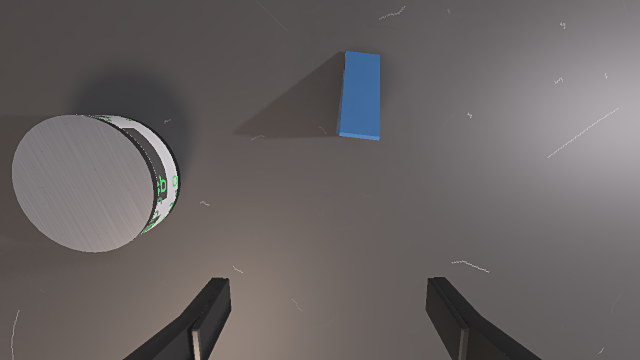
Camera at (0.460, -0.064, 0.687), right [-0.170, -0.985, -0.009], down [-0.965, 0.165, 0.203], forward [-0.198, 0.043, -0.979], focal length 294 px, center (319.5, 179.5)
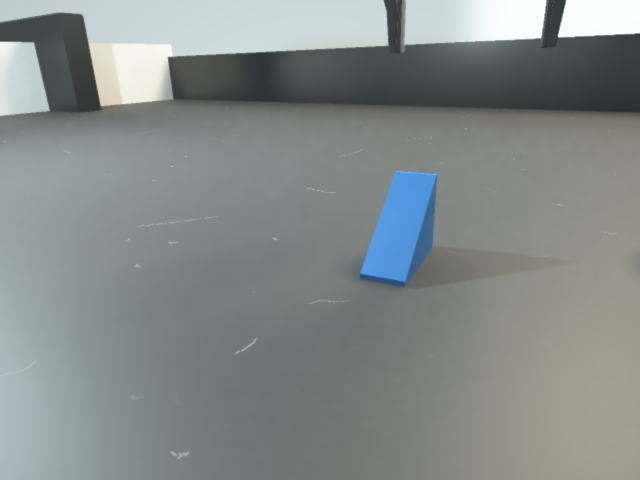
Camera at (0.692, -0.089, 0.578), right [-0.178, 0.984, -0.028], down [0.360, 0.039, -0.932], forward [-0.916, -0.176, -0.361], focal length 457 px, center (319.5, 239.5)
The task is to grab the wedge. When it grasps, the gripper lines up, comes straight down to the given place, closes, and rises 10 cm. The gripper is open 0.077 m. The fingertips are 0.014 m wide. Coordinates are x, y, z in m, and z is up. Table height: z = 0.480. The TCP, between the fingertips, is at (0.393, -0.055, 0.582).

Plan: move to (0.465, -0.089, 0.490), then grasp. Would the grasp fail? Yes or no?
No

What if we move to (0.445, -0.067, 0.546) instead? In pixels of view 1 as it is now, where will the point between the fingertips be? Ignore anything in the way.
(335, 150)

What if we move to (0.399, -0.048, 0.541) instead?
(312, 240)

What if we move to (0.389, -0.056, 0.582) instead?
(332, 300)

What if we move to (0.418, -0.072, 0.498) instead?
(344, 180)

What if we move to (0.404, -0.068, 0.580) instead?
(356, 261)

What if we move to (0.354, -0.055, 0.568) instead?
(341, 351)

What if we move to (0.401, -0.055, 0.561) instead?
(324, 252)

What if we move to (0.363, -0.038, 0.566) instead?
(303, 335)
